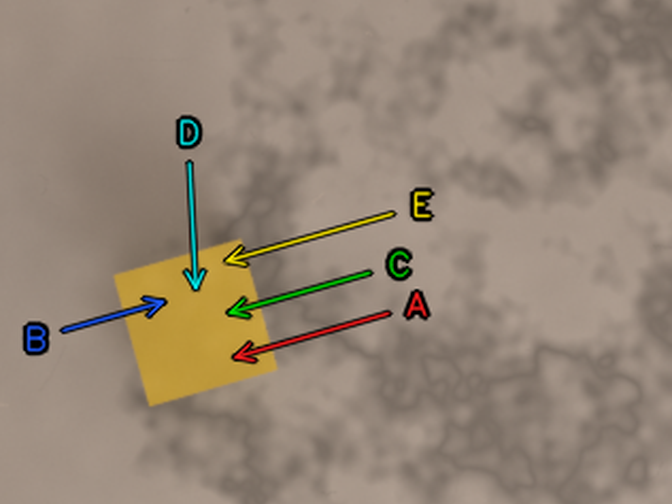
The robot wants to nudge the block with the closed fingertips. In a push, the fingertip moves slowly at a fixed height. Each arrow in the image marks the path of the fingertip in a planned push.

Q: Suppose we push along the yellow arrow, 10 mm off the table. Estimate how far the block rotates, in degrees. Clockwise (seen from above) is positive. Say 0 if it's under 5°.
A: -6
